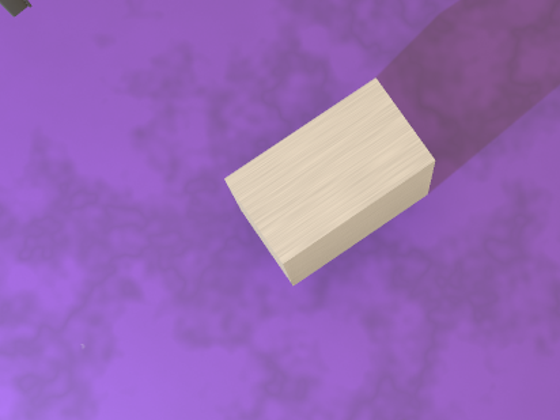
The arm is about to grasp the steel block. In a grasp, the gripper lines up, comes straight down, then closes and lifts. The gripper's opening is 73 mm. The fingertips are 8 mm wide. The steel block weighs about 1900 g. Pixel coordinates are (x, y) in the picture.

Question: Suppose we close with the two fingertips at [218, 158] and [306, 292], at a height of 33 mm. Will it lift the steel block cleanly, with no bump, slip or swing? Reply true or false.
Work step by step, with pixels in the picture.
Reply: Way in: clear.
The fingers overlap it by 37 mm from their tips.
Width at the pads: 44 mm
Once gripped, the pads press on it head-on.
Weight: about 1900 g
Center of mass: [332, 187], 38 mm horizontally from the middle of where it's gripped
That's more twist than the pads can resist.
Answer: false
